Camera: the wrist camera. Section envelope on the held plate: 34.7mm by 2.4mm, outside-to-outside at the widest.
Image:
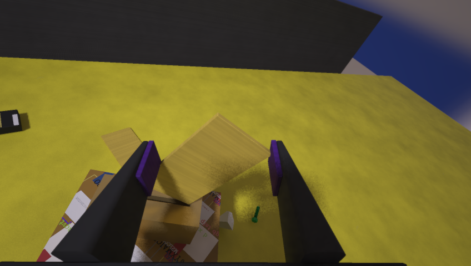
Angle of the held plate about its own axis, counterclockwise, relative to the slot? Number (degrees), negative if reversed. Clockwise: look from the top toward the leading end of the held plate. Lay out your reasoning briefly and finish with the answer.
Across its leading end, its midline runs from [139, 181] to [189, 202]
Matched to the slot, that would run from [139, 181] to [189, 202]
So it's rolled about 0°
Answer: 0

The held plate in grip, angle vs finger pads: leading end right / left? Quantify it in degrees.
Left, 44°

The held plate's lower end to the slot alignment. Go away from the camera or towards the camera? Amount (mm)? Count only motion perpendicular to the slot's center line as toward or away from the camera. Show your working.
Leading end at [165, 192], slot at [162, 199]
Gap along the axis ≈ 7.6 mm
Pushed straight in, it lands at [164, 198]
Its miss has a component of 0.5 px away from the camera
Scale that way ≈ 1.48 px/mm
Offset = 0.5 / 1.48 = 0.3 mm
Answer: Towards, 0.3 mm
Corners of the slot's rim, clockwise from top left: [133, 191], [190, 201], [190, 206], [131, 196]
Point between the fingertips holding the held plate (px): [213, 150]
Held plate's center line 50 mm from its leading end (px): [220, 153]
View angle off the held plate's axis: 38°
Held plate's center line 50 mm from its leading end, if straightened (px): [177, 136]
